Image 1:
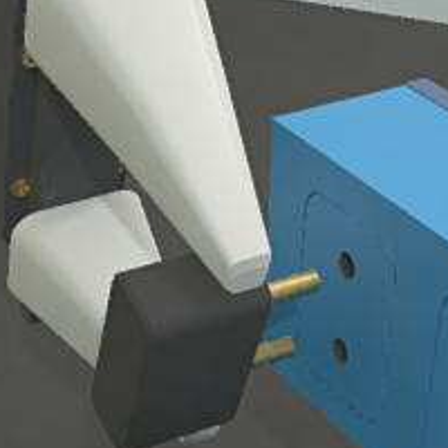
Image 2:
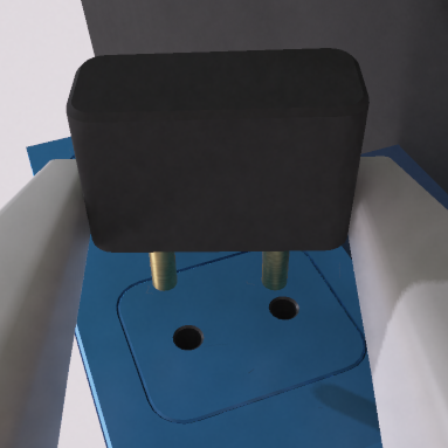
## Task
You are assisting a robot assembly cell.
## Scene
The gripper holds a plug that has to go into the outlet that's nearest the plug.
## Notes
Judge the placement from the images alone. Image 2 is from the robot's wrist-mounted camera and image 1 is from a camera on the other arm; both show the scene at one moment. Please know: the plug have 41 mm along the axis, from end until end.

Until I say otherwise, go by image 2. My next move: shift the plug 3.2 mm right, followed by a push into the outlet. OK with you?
No. Roll the plug 21 deg counterclockwise, as seen from its rear end. Then make that move, and guide it straight in.
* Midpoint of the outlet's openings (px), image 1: x=343, y=309
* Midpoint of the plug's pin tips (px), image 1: x=303, y=314
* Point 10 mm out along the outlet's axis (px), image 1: x=300, y=322
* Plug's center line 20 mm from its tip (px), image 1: x=215, y=340
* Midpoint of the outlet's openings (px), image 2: x=236, y=322
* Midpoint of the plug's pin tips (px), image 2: x=219, y=283
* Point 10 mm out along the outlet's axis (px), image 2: x=237, y=287
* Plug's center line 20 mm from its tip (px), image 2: x=217, y=197
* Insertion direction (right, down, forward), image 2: [0.05, 0.73, 0.68]
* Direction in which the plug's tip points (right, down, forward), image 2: [0.06, 0.73, 0.68]
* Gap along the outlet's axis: 10.5 mm
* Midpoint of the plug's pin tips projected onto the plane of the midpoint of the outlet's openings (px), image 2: x=219, y=320
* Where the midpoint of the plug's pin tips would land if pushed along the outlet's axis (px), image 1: x=348, y=300
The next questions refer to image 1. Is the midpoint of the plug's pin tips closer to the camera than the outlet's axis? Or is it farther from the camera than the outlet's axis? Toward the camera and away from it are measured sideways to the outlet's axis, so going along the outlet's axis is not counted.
Closer
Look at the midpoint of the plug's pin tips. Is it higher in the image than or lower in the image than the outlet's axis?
Higher
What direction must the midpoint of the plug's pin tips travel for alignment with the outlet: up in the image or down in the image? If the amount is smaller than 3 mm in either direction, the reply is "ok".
ok
